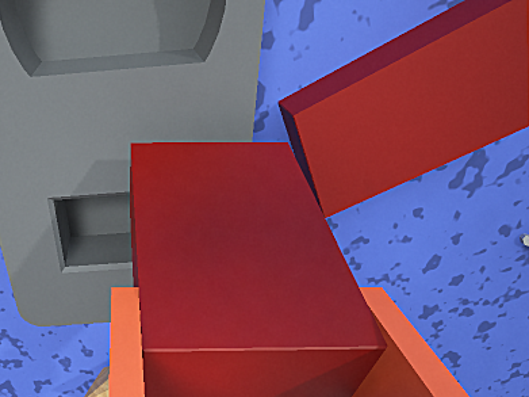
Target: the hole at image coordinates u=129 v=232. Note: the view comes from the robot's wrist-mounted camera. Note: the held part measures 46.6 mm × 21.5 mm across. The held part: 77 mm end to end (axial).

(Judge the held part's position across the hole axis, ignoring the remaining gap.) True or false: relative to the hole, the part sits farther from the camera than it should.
False

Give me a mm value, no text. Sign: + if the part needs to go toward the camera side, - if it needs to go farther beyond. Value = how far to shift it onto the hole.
-22

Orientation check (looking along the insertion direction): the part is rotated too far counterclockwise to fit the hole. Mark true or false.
False

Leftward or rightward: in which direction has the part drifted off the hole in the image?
Rightward

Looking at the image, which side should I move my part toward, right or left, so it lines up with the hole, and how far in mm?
Left, 29 mm

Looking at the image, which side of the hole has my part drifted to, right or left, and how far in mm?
Right, 29 mm

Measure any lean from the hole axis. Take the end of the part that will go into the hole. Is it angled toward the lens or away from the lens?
Toward the lens

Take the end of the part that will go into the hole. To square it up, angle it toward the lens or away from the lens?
Away from the lens
